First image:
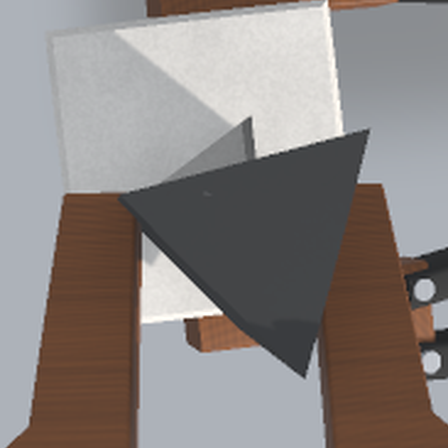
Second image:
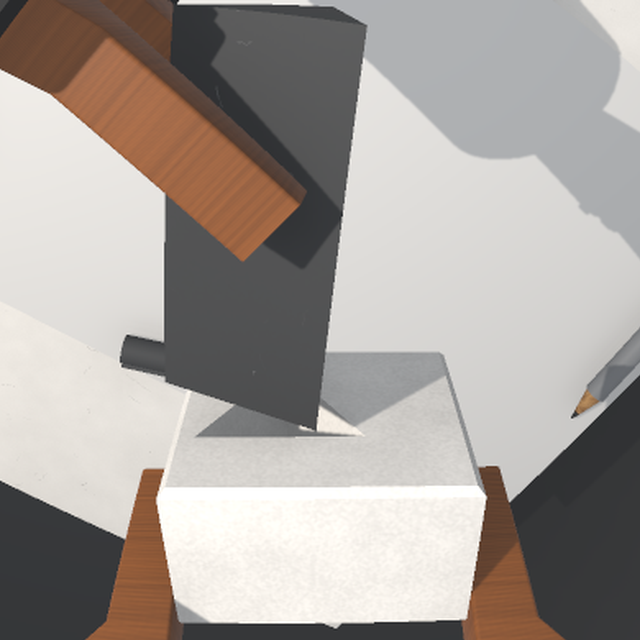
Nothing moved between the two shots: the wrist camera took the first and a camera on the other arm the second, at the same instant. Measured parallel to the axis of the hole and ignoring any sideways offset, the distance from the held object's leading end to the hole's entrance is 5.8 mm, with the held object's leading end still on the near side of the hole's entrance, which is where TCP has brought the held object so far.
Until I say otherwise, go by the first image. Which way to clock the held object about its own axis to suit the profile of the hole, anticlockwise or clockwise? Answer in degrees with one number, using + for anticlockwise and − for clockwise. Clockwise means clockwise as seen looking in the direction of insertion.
22.2
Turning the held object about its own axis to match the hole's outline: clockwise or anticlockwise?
anticlockwise
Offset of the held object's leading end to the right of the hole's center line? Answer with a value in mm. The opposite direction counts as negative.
0.1
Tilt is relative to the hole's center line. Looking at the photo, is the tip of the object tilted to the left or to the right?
To the left.
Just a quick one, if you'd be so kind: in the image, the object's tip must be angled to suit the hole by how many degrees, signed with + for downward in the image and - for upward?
-6.3°
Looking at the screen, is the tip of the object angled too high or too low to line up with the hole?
Too low
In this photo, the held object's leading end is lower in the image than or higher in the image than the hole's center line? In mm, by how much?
lower, 3.8 mm
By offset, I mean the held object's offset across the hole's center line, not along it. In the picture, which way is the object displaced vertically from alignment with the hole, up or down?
Down
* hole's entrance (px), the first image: (211, 207)
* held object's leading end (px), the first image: (213, 232)
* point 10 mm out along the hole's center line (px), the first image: (214, 212)
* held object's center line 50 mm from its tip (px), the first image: (250, 234)
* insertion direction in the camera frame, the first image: [-0.05, -0.02, 1.00]
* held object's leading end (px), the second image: (259, 382)
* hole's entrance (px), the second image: (281, 410)
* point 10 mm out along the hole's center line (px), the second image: (279, 362)
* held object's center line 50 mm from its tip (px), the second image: (281, 103)
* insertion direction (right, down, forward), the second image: [-0.01, 0.83, 0.56]
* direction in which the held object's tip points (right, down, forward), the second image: [-0.12, 0.79, 0.60]
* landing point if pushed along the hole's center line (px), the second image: (260, 410)
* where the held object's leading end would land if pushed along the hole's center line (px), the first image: (212, 229)
